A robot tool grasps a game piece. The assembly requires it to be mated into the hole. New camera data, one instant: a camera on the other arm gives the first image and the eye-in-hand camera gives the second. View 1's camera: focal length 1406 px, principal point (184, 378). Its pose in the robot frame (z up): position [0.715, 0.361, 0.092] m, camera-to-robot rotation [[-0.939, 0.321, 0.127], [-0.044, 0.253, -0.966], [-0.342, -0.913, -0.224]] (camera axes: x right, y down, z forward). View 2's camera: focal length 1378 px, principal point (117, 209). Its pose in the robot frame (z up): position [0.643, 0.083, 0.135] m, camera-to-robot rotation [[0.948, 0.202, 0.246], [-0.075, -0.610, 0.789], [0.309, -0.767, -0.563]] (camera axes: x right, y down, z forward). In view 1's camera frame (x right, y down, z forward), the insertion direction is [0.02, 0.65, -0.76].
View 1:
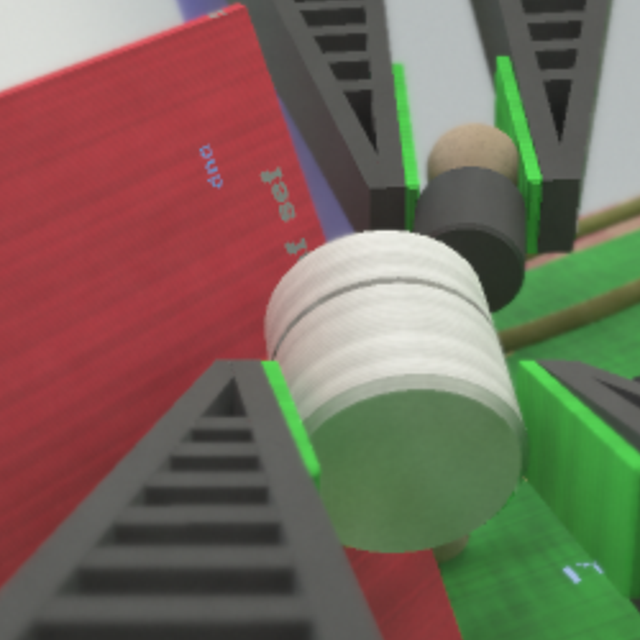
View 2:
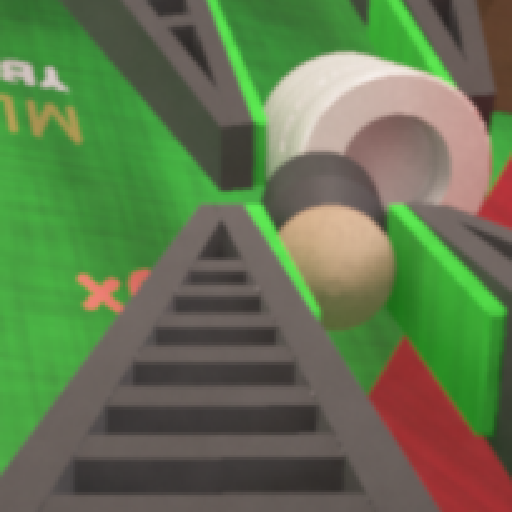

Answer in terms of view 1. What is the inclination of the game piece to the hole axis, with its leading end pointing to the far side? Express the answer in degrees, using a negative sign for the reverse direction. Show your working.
Leading end at (466, 274)
20 mm back along its center line: (472, 184)
If it were straight, that would be at (437, 179)
The difference has a component of 12.0 px to the far side
At about 6.64 px/mm, that's 12.0 / 6.64 = 1.8 mm
Its tail end leans asin(1.8 / 20) = 5° that way, so its leading end points to the near side
Final answer: -5
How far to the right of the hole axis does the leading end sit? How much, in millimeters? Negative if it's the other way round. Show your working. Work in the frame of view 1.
Leading end at (466, 274), hole at (374, 319)
Gap along the axis ≈ 9.6 mm
Pushed straight in, it lands at (481, 326)
Its miss has a component of 102.4 px right
Scale that way ≈ 9.38 px/mm
Offset = 102.4 / 9.38 = 10.9 mm
Final answer: 10.9
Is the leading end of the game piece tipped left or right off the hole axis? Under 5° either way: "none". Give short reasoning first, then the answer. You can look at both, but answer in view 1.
Leading end at (466, 274)
20 mm back along its center line: (472, 184)
If it were straight, that would be at (437, 179)
The difference has a component of 32.3 px right
At about 8.21 px/mm, that's 32.3 / 8.21 = 3.9 mm
Its tail end leans asin(3.9 / 20) = 11° that way, so its leading end points left
Final answer: Left
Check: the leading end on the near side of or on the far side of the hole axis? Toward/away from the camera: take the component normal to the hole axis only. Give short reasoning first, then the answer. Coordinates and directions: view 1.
View 1: leading end at (466, 274), hole at (374, 319)
View 2: leading end at (319, 207), hole at (396, 171)
Let g be the gap along the axis, d the offset away from view 1's camera, and s the offset to the right in view 1
s ≈ 10.9 mm
In view 1 it looks 2.9 mm out along the axis: 0.63 g - 0.77 d + 0.04 s = 2.9
In view 2 it looks 7.6 mm across the axis (down is positive): 0.96 d + 0.28 s = 7.6
Solving: g = 9.7 mm, d = 4.7 mm
Final answer: Far side
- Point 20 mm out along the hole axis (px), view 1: (352, 215)
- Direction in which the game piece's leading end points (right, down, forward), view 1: [-0.19, 0.62, -0.76]
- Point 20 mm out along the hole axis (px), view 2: (456, 203)
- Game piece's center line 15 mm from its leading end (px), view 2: (326, 243)
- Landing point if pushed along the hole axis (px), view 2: (298, 191)
